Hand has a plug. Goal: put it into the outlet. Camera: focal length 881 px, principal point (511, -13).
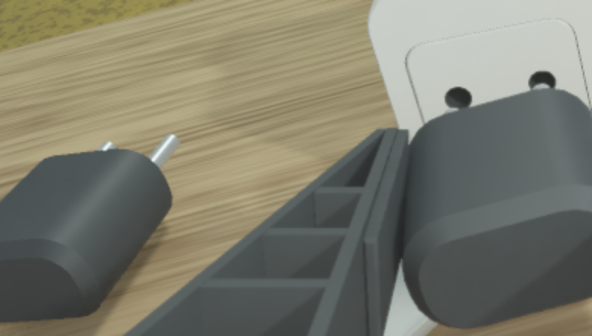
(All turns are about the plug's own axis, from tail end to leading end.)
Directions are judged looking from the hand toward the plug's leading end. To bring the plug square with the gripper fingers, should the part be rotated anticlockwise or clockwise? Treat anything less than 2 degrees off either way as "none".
clockwise
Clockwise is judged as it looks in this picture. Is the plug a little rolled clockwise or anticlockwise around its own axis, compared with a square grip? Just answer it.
anticlockwise
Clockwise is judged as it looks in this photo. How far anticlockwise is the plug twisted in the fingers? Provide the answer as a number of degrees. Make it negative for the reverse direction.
+15
